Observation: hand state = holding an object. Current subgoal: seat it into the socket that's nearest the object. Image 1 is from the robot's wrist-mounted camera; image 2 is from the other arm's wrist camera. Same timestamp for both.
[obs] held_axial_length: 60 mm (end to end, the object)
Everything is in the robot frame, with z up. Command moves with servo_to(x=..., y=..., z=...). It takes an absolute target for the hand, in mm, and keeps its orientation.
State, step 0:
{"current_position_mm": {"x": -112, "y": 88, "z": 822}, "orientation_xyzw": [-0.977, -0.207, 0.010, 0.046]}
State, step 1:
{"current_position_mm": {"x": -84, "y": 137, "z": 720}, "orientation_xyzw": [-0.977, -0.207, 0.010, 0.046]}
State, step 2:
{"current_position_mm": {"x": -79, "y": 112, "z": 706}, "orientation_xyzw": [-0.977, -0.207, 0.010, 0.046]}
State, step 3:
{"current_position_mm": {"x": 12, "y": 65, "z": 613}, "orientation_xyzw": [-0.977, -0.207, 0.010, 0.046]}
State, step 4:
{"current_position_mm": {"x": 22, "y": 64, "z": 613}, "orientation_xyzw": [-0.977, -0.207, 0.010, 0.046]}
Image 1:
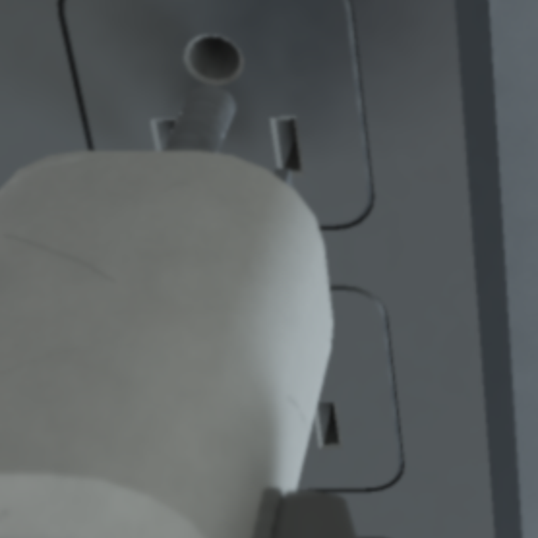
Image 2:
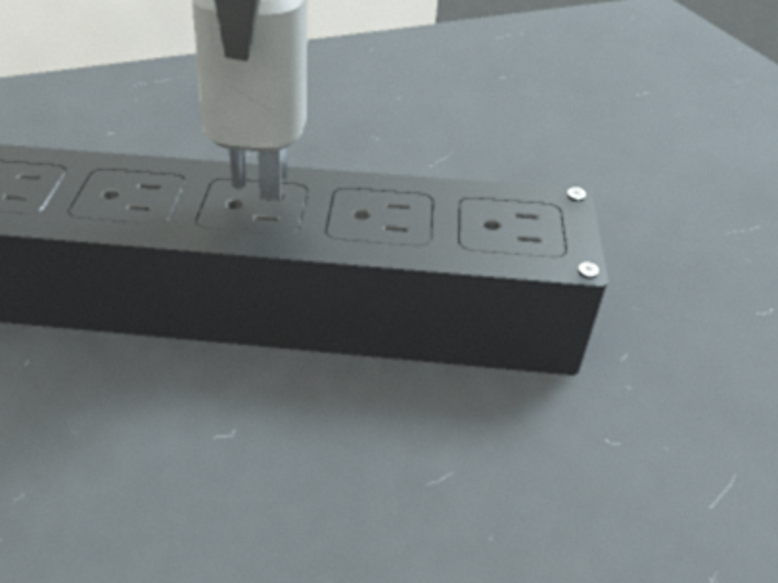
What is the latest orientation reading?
[-0.977, -0.207, 0.010, 0.046]
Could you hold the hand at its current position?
servo_to(x=22, y=64, z=613)
